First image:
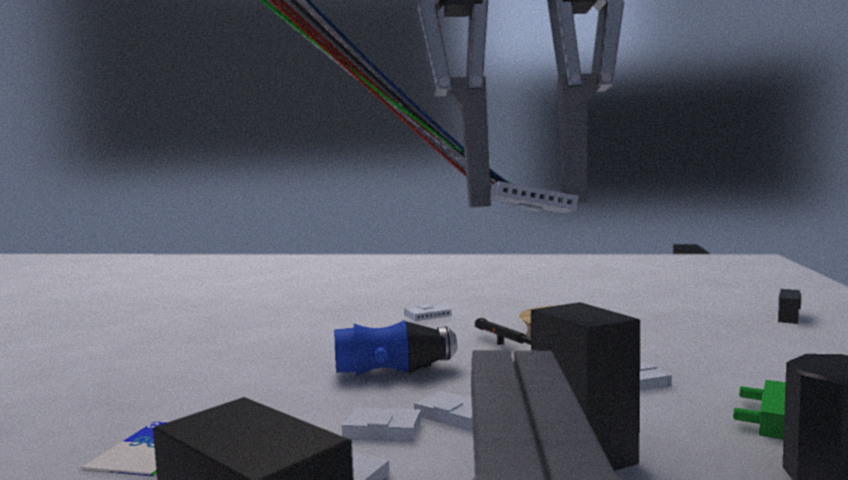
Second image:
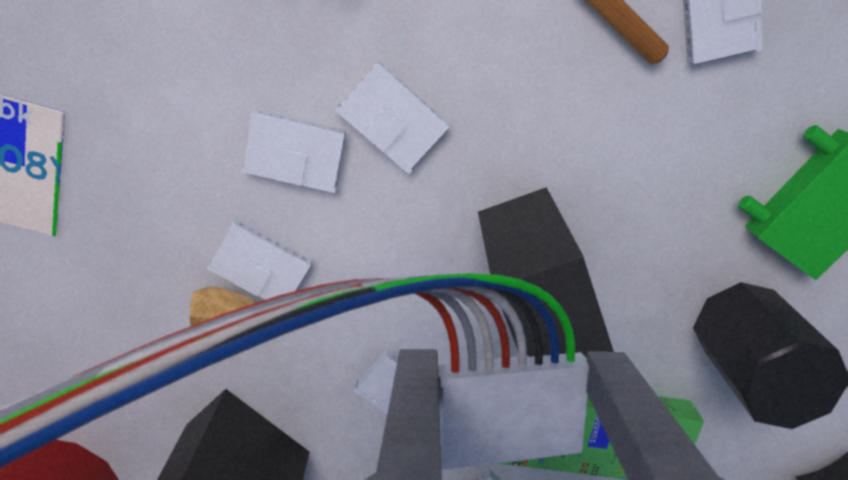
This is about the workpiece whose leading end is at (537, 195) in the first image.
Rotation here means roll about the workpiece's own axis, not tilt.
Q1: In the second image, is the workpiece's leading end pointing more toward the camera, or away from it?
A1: Away
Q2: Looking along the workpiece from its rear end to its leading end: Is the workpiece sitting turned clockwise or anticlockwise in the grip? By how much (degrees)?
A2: Anticlockwise, 12°
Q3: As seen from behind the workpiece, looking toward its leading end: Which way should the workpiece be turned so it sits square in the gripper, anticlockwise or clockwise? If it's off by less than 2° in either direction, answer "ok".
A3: Clockwise
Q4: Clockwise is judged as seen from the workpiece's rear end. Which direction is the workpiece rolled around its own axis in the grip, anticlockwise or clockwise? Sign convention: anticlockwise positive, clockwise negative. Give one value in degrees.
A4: 12
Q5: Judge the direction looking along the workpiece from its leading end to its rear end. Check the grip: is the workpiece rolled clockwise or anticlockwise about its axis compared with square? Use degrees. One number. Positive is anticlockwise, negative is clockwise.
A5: -12
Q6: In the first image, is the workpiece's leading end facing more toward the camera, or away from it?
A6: Toward
